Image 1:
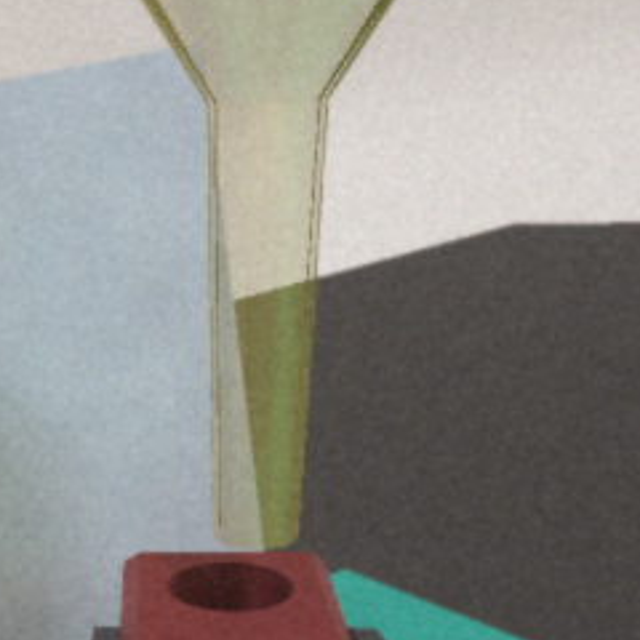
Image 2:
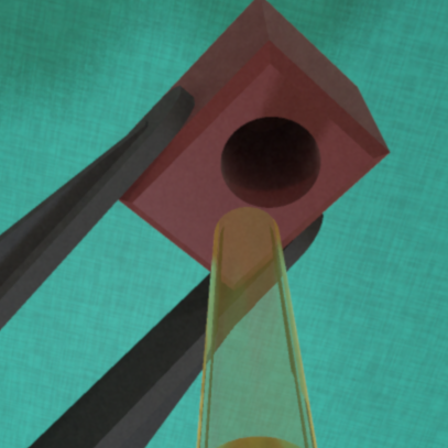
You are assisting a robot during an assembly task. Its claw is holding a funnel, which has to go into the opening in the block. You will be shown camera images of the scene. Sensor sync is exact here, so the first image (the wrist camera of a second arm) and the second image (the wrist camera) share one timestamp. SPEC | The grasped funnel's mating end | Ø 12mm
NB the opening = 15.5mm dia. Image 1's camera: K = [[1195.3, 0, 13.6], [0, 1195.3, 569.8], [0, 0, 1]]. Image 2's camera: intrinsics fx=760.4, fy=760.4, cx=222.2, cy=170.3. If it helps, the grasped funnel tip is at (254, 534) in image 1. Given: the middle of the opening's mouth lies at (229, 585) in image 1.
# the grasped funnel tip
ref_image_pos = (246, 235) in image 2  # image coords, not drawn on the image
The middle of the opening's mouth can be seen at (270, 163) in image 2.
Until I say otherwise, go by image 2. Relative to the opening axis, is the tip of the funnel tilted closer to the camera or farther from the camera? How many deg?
0 degrees
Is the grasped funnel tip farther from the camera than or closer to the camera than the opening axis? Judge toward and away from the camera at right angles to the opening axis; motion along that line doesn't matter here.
farther
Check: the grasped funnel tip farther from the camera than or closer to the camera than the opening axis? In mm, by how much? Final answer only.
farther, 6.8 mm
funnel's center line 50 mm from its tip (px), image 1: (268, 55)
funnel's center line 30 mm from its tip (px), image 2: (252, 371)
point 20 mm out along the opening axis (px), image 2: (279, 227)
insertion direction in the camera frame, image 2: [0.00, -0.42, 0.91]
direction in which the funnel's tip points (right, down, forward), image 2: [0.01, -0.42, 0.91]
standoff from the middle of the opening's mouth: 9.7 mm
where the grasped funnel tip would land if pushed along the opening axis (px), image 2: (245, 204)
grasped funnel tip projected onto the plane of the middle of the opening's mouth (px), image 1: (252, 612)
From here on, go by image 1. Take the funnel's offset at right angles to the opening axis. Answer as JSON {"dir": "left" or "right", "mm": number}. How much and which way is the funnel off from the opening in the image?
{"dir": "right", "mm": 2.7}
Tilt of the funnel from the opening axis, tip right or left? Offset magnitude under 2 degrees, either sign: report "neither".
neither
